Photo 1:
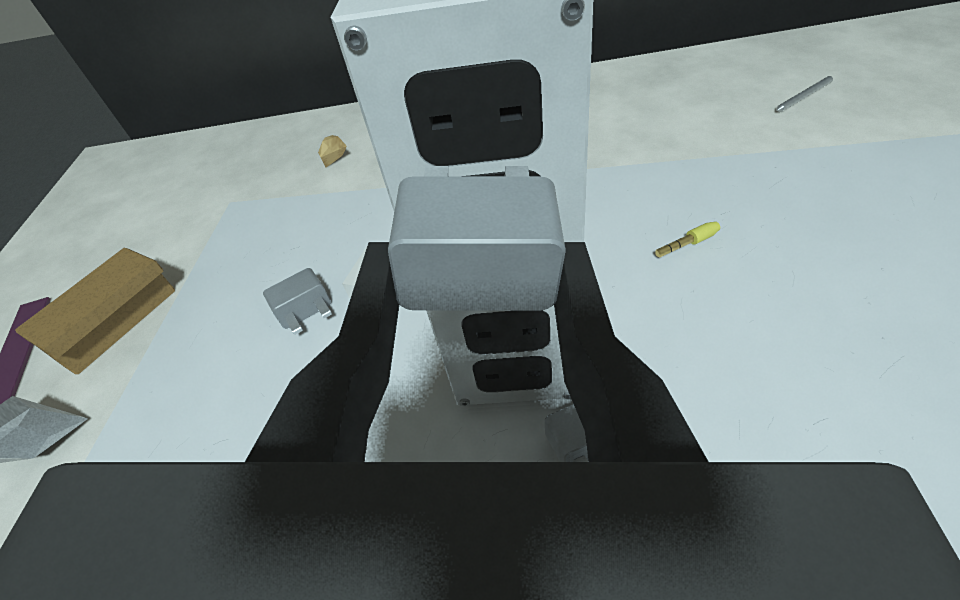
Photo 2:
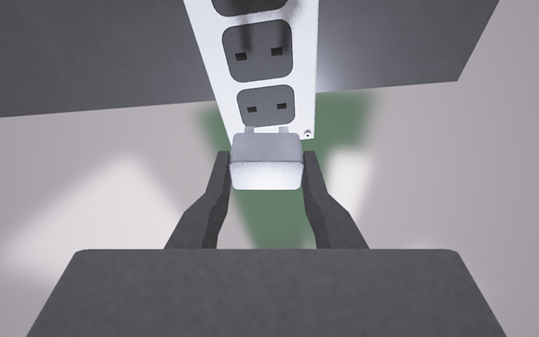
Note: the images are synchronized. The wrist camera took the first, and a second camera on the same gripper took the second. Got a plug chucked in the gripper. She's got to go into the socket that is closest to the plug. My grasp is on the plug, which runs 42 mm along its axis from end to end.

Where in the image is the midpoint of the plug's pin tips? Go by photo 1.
(476, 170)
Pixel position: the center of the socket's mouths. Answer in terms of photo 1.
(475, 118)
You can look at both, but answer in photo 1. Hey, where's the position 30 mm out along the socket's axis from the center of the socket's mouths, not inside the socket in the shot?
(475, 174)
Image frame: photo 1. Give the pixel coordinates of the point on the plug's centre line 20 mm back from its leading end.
(476, 217)
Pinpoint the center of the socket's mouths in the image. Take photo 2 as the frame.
(266, 107)
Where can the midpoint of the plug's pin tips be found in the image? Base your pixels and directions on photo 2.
(266, 128)
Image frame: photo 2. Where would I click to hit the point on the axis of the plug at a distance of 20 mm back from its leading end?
(266, 149)
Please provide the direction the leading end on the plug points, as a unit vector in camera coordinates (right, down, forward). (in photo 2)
[0.00, -0.75, 0.66]
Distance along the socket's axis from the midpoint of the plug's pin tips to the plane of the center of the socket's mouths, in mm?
26.2 mm
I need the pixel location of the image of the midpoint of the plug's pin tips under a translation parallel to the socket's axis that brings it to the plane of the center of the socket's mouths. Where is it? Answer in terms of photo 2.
(266, 106)
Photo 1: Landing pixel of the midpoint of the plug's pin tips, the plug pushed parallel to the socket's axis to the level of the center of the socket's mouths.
(476, 121)
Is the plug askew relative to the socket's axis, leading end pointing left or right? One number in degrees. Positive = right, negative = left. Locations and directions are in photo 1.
0
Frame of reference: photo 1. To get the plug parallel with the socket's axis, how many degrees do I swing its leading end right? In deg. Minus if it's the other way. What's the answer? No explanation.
0
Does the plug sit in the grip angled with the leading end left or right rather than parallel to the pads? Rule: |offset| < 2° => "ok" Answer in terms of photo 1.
ok
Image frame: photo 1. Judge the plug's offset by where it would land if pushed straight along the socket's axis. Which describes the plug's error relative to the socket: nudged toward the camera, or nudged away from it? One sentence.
It's nudged away from the camera.
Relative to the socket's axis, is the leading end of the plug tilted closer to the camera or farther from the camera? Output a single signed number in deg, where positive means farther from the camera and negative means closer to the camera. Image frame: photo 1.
0
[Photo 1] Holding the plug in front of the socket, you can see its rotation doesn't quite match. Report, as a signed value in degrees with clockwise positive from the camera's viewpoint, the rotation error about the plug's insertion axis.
+8 degrees
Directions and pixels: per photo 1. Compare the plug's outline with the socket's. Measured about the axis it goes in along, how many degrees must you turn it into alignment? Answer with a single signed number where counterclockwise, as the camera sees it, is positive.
+8 degrees
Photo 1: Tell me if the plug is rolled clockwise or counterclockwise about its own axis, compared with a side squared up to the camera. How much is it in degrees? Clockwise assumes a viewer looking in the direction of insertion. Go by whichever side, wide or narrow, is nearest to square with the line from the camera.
0°
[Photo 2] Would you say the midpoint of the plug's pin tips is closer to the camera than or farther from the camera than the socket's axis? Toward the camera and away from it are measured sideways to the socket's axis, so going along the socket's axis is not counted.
Closer
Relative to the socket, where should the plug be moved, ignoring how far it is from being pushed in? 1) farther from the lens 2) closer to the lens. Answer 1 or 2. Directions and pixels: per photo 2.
1
